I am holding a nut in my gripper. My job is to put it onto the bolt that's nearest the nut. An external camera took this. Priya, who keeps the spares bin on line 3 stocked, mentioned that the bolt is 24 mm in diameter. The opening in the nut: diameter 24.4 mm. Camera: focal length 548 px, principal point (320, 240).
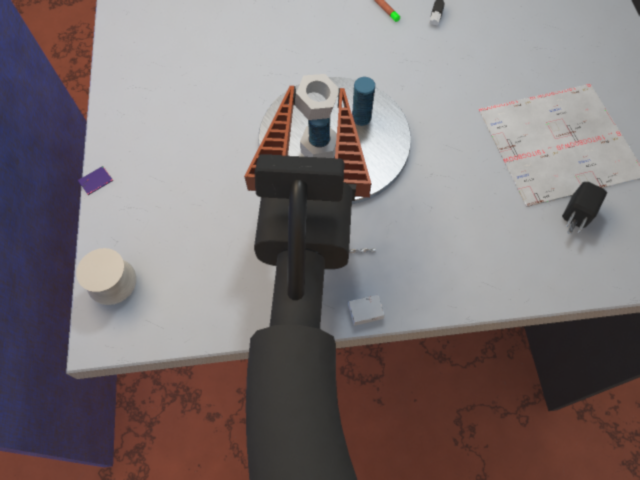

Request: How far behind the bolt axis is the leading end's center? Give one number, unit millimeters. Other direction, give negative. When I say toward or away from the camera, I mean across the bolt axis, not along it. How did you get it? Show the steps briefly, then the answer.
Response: Leading end at (314, 102), bolt at (319, 117)
Gap along the axis ≈ 18.1 mm
Pushed straight on, it lands at (315, 114)
Its miss has a component of 3.0 px away from the viewer
Scale that way ≈ 0.77 px/mm
Offset = 3.0 / 0.77 = 3.9 mm
=> 3.9
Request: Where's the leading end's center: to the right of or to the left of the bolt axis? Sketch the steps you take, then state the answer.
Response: Leading end at (314, 102), bolt at (319, 117)
Gap along the axis ≈ 18.1 mm
Pushed straight on, it lands at (315, 114)
Its miss has a component of 3.8 px to the left
Scale that way ≈ 0.95 px/mm
Offset = 3.8 / 0.95 = 4.0 mm
=> left
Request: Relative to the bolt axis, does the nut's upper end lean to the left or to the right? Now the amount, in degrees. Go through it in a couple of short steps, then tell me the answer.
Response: Leading end at (314, 102)
20 mm back along its center line: (318, 91)
If it were straight, that would be at (314, 89)
The difference has a component of 3.5 px to the right
At about 1.01 px/mm, that's 3.5 / 1.01 = 3.5 mm
Its upper end leans asin(3.5 / 20) = 10° that way, so its leading end points to the left
=> 10° right
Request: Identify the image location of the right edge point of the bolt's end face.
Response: (329, 116)
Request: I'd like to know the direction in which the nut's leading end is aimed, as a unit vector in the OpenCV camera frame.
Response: [-0.17, 0.33, 0.93]
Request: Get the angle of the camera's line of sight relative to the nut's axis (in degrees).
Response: 35
